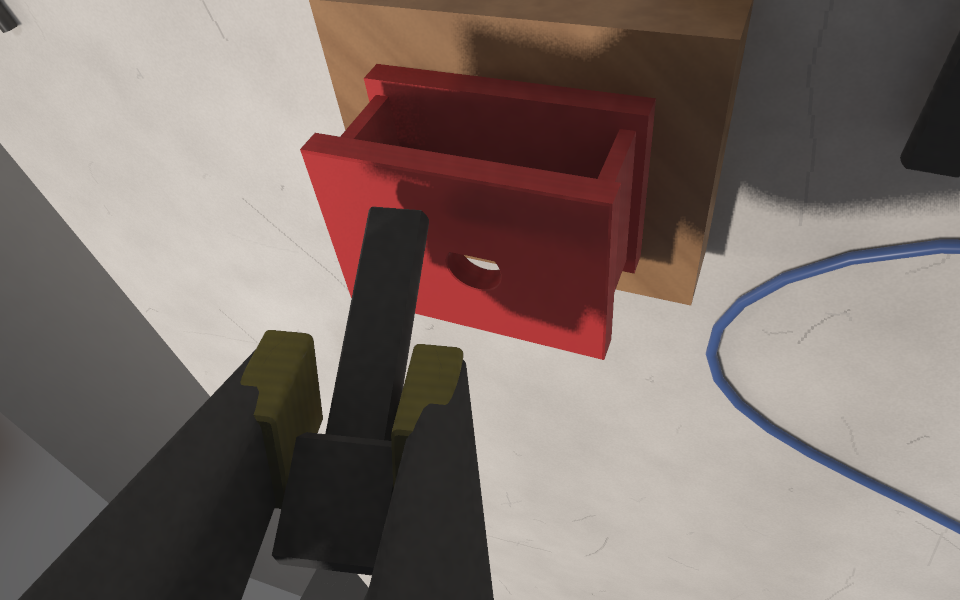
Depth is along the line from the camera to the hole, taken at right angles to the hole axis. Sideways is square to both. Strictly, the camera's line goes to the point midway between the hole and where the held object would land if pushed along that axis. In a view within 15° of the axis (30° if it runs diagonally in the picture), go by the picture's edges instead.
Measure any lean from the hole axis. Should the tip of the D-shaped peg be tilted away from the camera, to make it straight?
Yes

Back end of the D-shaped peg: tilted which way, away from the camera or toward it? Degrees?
Away from the camera, 11°

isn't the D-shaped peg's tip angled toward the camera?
yes

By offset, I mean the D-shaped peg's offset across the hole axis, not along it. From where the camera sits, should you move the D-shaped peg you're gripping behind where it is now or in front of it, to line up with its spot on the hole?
Behind

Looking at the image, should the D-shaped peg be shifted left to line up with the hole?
No

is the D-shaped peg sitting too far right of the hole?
no

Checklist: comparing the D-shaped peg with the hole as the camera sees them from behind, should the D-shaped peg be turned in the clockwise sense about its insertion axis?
No

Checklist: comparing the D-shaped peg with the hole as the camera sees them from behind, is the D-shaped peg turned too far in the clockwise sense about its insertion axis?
Yes

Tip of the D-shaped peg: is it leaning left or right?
Left.
